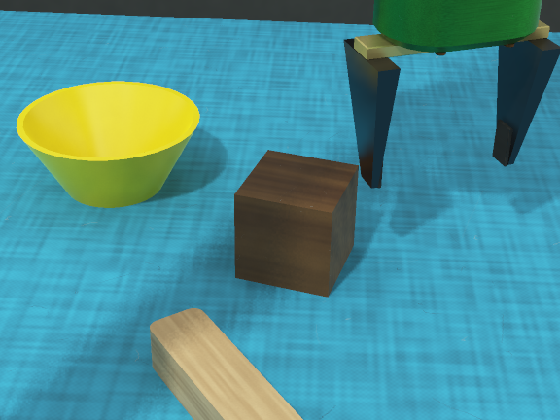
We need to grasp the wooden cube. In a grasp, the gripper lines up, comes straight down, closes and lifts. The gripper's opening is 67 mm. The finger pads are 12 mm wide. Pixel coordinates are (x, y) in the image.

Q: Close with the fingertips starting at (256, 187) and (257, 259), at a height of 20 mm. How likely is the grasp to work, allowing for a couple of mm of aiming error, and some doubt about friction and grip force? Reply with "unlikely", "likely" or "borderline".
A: likely
